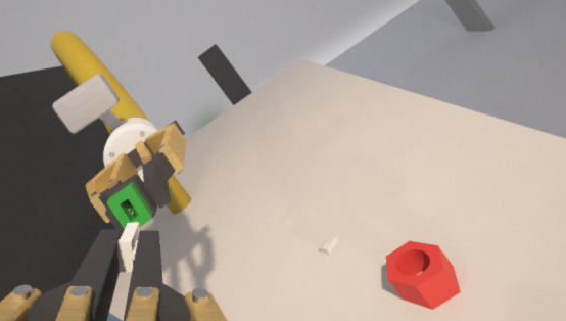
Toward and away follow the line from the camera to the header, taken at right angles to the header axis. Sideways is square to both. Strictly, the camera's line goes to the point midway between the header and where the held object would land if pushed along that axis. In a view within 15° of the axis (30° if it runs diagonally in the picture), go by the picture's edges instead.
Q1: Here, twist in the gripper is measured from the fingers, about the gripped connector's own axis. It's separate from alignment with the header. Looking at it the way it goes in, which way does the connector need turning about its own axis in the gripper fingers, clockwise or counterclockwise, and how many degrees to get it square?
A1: 6° clockwise
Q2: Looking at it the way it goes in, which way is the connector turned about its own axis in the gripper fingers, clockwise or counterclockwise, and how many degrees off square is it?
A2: 6° counterclockwise
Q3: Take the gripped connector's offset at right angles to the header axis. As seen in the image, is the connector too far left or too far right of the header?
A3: Too far right
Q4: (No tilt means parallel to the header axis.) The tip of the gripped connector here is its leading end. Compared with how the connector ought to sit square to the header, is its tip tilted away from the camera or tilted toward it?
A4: Toward it
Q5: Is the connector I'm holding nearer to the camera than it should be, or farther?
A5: It's nearer than it should be.
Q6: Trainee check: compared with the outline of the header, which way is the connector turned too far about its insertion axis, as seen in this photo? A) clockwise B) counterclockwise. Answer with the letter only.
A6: A
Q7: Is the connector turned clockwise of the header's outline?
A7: Yes.
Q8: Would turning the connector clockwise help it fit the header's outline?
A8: No.
